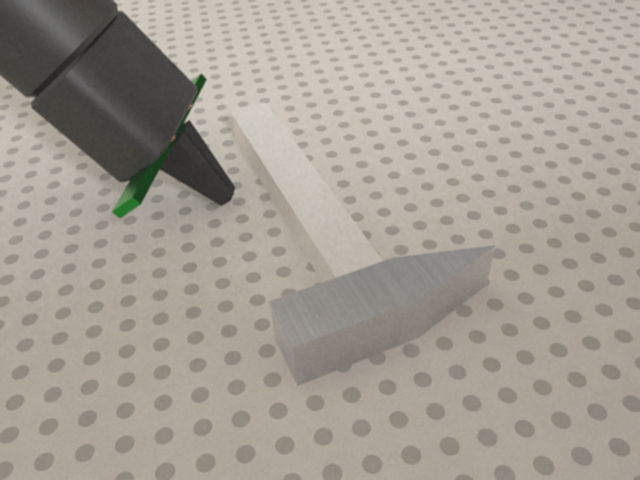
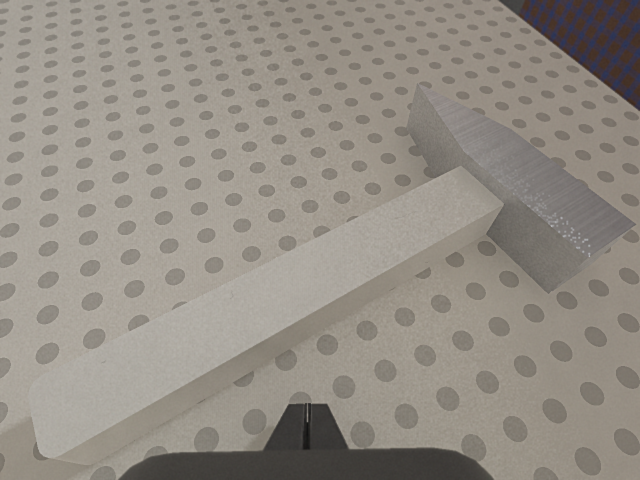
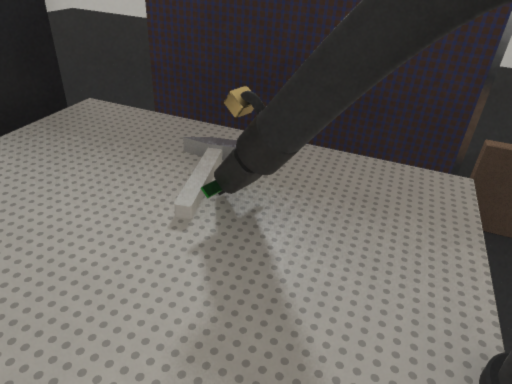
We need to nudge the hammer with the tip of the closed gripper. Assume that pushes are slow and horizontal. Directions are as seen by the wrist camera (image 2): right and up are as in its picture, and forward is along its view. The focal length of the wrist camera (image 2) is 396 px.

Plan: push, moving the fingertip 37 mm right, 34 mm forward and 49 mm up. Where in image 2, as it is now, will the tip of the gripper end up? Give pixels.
[395, 269]

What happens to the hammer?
It slides, and turns clockwise by about 10° (seen from above).
